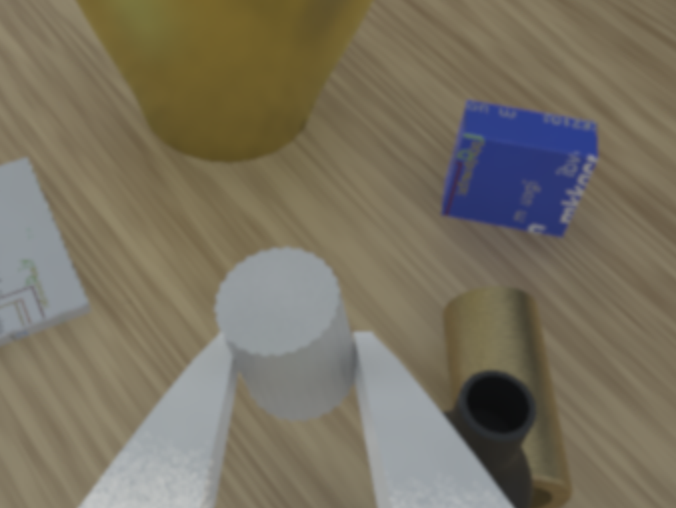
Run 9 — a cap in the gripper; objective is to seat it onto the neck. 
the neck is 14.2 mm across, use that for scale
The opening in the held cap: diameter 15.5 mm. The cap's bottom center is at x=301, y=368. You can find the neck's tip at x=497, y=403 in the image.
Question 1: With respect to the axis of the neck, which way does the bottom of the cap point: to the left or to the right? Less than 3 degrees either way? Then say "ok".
right

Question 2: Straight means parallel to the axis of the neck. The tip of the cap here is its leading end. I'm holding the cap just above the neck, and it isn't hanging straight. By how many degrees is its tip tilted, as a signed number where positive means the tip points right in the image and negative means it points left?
12°

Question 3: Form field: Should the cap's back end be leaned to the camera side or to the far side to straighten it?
The back end should be leaned 4° to the far side.

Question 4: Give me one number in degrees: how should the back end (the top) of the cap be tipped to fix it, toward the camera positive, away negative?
-4°

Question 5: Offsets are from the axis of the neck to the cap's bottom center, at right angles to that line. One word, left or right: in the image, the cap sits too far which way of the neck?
left

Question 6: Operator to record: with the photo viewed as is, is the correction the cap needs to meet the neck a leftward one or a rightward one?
Rightward
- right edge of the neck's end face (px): x=536, y=415
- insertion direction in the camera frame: [-0.05, 0.64, 0.77]
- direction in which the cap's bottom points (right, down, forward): [0.18, 0.62, 0.76]
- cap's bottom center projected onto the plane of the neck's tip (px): x=298, y=395
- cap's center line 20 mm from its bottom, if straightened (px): x=307, y=305
